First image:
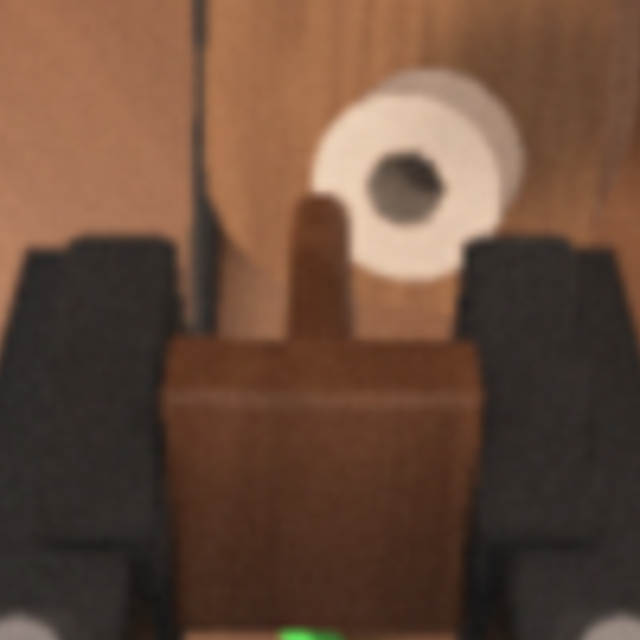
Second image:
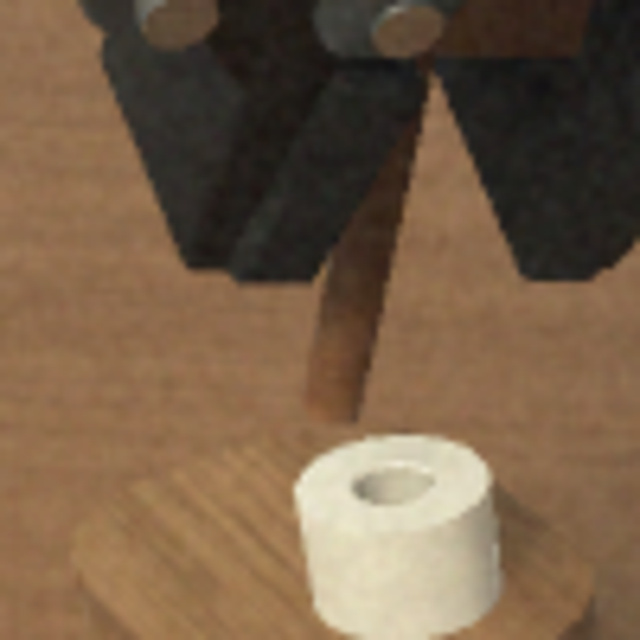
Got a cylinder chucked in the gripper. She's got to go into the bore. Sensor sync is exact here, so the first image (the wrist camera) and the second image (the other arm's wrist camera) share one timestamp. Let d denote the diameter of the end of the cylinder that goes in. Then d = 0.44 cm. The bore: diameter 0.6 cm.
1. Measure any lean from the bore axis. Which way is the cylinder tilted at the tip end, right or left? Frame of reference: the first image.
Left

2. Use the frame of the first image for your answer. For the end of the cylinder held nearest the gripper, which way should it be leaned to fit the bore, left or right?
left

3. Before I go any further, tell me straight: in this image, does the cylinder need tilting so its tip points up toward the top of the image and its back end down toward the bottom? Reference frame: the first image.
No

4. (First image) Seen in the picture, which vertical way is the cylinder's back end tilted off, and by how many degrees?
Down, 9.0°

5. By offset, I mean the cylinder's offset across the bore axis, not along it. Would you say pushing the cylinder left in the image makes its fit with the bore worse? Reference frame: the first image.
Yes

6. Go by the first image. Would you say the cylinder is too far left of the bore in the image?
Yes
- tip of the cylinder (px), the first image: (320, 219)
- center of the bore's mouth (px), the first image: (405, 188)
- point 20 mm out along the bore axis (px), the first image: (333, 270)
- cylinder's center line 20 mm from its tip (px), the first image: (320, 361)
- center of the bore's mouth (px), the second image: (392, 483)
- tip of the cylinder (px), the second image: (329, 409)
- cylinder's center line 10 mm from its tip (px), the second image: (355, 284)
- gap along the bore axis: 7.8 mm
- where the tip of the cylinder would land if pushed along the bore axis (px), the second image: (344, 505)
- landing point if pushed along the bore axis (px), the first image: (348, 190)

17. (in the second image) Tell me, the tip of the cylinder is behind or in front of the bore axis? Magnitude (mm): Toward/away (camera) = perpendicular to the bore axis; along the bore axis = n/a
2.5 mm in front

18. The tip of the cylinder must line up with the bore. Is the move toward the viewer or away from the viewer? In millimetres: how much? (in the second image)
2.5 mm away
